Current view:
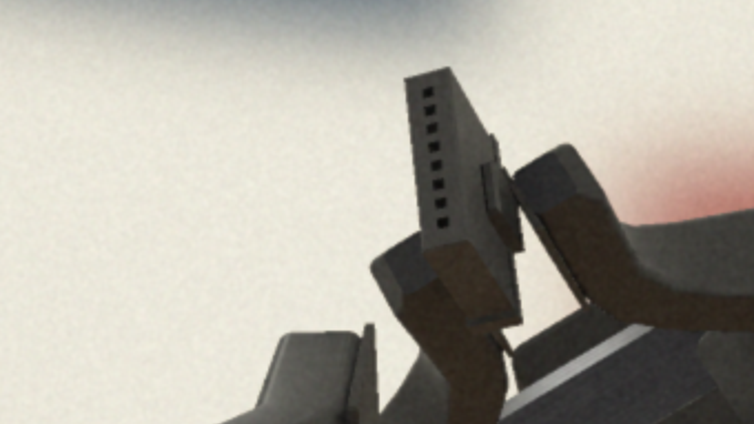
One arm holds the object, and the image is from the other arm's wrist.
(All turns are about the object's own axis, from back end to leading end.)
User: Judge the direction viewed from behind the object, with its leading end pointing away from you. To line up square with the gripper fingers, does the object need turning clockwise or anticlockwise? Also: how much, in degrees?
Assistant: 20.6° clockwise
